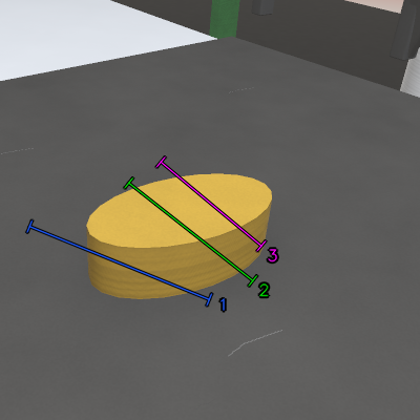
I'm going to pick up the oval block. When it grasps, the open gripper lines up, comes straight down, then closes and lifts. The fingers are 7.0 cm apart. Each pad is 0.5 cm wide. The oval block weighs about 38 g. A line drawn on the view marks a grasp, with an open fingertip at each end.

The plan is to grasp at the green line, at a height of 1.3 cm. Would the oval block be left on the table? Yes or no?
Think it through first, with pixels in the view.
Open fingertips: (128, 182) and (252, 280)
Way in: clear.
The fingers overlap it by 0.7 cm from their tips.
Width at the pads: 3.8 cm
Once gripped, the pads press on it head-on.
Weight: about 38 g
Center of mass: (182, 231), 0.1 cm horizontally from the middle of where it's gripped
The pads can hold that.
Answer: No
